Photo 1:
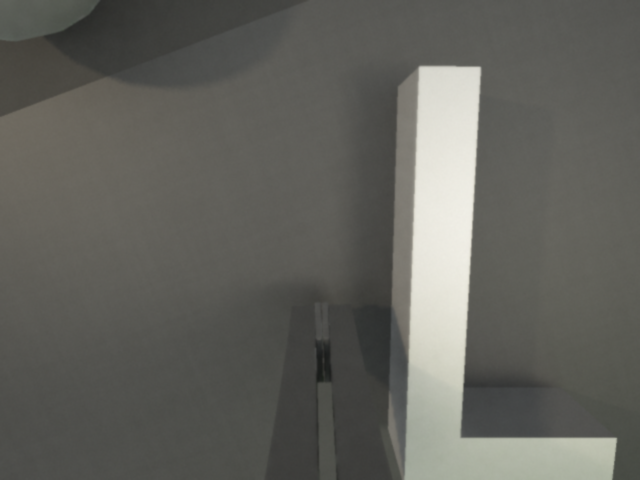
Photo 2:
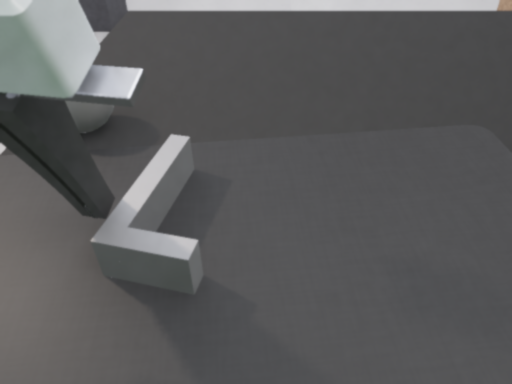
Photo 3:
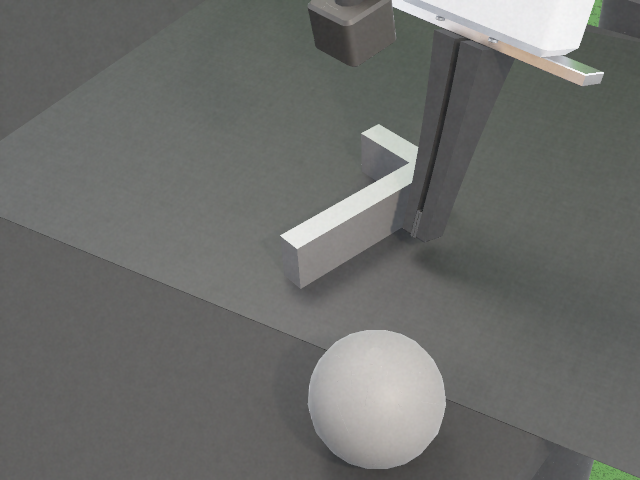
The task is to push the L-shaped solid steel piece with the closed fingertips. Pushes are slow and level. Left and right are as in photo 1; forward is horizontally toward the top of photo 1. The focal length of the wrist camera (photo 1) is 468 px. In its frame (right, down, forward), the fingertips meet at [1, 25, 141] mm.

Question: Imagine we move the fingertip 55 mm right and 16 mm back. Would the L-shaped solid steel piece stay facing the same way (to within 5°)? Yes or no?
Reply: No

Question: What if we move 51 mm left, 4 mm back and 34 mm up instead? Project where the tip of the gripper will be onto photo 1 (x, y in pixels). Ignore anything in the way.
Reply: [102, 389]
